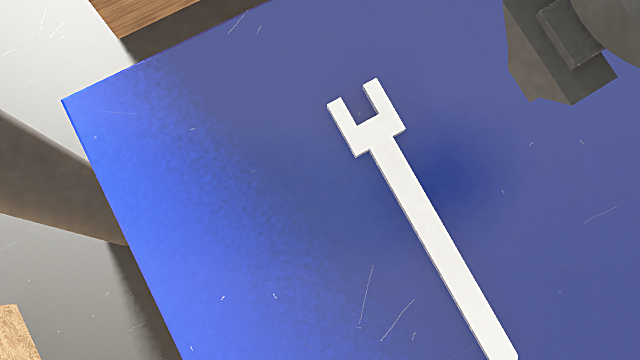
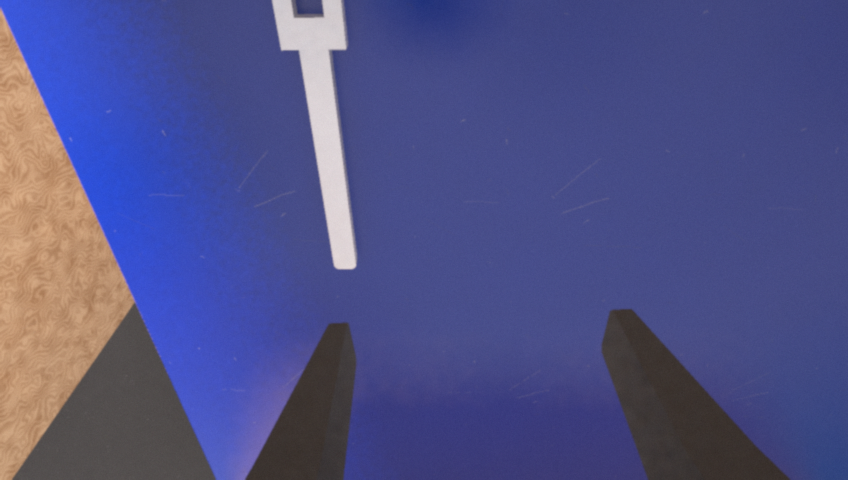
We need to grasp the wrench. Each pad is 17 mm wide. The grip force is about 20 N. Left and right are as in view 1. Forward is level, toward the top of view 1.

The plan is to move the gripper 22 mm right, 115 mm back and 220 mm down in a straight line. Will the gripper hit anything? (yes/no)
yes
